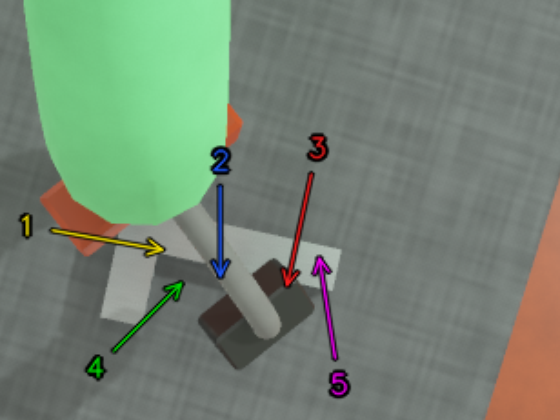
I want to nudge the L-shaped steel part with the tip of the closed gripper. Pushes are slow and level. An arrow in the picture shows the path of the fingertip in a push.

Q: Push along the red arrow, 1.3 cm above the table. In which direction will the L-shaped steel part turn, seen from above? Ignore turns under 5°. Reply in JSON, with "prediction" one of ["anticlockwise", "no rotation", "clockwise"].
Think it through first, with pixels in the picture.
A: The push goes from (311, 173) to (287, 284).
In the picture, it goes mostly down.
The center of mass is at (203, 257).
The push's line passes right of the center of mass.
Pushing down, right of the center of mass, turns it clockwise.
Answer: {"prediction": "clockwise"}
